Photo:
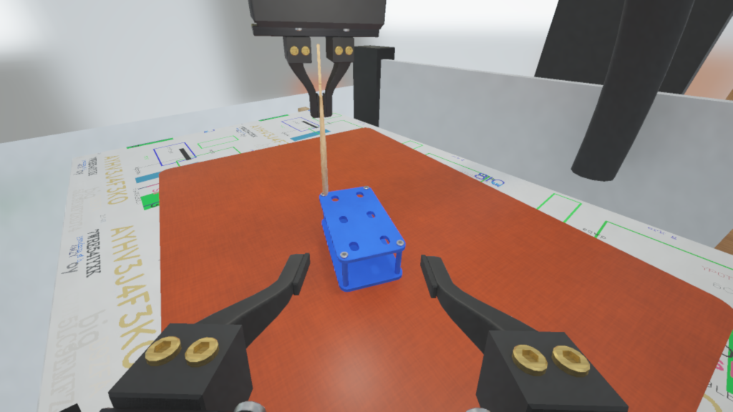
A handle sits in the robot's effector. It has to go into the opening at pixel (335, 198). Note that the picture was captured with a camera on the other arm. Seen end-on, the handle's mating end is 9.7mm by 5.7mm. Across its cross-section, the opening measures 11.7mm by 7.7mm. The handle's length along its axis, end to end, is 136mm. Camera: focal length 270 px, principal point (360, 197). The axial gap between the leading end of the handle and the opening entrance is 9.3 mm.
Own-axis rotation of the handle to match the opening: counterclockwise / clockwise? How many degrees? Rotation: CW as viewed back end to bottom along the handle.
Can't tell exactly from this view: probably between 15 degrees clockwise and 33 degrees counterclockwise. A closer look or another angle would help.
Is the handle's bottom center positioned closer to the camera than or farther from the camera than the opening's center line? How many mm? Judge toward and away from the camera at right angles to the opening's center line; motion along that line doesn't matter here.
closer, 5.5 mm
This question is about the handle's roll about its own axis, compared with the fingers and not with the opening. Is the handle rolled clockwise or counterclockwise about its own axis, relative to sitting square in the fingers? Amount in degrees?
Unclear from this view: somewhere between 21 degrees clockwise and 27 degrees counterclockwise. A closer look or another angle would help.
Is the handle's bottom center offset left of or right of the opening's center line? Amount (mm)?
left, 9.6 mm
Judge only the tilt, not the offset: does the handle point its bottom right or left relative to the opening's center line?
left
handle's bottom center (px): (325, 194)
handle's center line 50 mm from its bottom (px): (323, 148)
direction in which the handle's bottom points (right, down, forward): [-0.02, 0.86, 0.51]
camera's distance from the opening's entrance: 29.2 cm
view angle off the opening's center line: 57 degrees
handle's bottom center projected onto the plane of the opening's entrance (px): (326, 202)
